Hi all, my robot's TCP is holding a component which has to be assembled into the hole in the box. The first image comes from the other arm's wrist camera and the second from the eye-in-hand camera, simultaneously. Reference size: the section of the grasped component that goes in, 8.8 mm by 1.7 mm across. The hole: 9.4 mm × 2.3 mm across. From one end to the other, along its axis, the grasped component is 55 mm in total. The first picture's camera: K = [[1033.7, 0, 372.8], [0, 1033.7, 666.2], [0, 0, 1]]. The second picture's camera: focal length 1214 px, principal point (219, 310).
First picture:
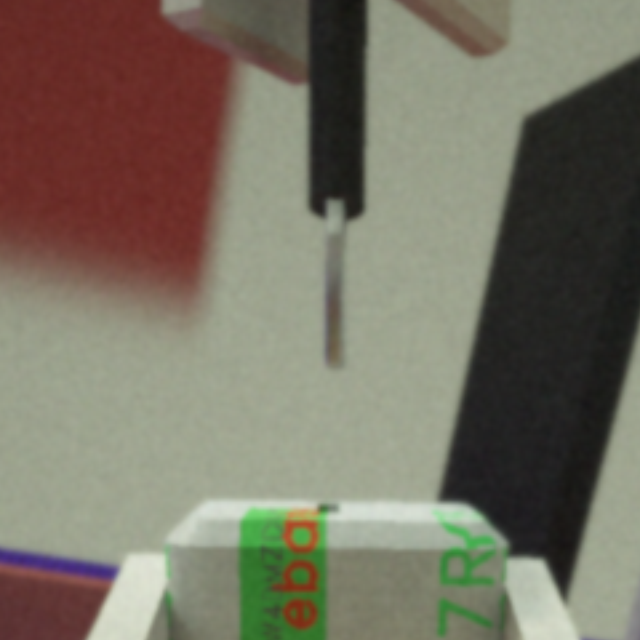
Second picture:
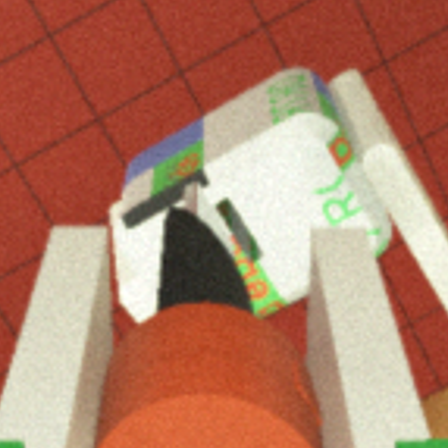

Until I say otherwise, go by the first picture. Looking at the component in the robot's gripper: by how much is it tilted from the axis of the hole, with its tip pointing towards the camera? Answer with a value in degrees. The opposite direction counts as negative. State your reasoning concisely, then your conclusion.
Tip at (335, 367)
30 mm back along its center line: (337, 45)
If it were straight, that would be at (337, 45)
The difference has a component of 0.0 px further from the camera
At about 3.48 px/mm, that's 0.0 / 3.48 = 0.0 mm
Its rear end leans asin(0.0 / 30) = 0° that way
Final answer: 0
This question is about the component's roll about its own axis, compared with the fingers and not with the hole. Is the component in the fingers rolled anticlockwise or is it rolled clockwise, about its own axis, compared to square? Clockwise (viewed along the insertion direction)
anticlockwise
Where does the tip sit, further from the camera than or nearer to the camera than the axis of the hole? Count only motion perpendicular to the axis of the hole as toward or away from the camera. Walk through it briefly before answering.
The first picture: tip at (335, 367), hole at (328, 508)
The second picture: tip at (209, 215), hole at (239, 230)
Let g be the gap along the axis, d the offset away from the first picture's camera, and s the offset to the right in the first picture
s ≈ 0.7 mm
In the first picture it looks 14.5 mm out along the axis: 1.0 g + 0.09 d = 14.5
In the second picture it looks -1.9 mm out along the axis: 0.38 g - 0.82 d - 0.43 s = -1.9
Solving: g = 13.8 mm, d = 8.3 mm
Final answer: further
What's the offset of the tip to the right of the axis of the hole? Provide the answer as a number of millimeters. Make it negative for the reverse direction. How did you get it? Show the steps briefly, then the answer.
Tip at (335, 367), hole at (328, 508)
Gap along the axis ≈ 13.8 mm
Pushed straight in, it lands at (334, 500)
Its miss has a component of 6.3 px to the right
Scale that way ≈ 9.68 px/mm
Offset = 6.3 / 9.68 = 0.7 mm
Final answer: +0.7
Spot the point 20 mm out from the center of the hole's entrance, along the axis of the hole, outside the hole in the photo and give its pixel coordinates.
(329, 295)
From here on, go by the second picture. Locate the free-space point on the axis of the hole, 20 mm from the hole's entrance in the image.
(243, 300)
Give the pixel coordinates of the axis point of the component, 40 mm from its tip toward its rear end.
(209, 396)
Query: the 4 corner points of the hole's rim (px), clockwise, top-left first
(212, 204), (228, 195), (266, 256), (250, 264)
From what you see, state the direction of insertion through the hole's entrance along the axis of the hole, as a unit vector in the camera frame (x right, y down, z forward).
[-0.01, -0.44, 0.90]
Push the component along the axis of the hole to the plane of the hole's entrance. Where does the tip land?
(209, 173)
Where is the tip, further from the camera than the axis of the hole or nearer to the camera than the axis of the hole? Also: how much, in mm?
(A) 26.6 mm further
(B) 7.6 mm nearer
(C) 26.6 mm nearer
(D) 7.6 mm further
B
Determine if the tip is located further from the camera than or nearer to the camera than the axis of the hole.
nearer
